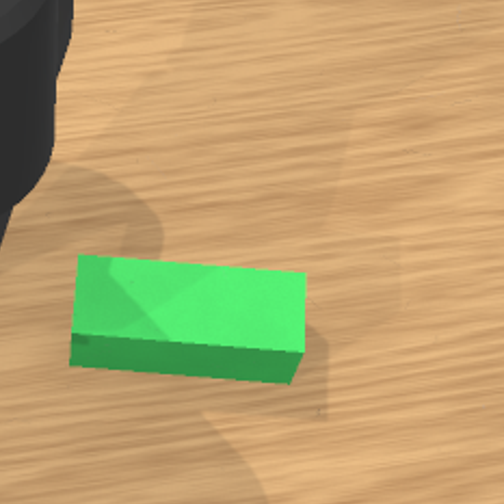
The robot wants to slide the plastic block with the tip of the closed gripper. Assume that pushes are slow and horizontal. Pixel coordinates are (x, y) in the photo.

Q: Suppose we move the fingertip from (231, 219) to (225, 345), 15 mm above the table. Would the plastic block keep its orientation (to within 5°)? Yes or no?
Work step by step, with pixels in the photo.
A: In the photo, it goes mostly down.
The center of mass is at (185, 320). Projected to the push's height, it's at (186, 315).
The push's line passes right of the center of mass.
Pushing down, right of the center of mass, turns it clockwise.
Answer: No
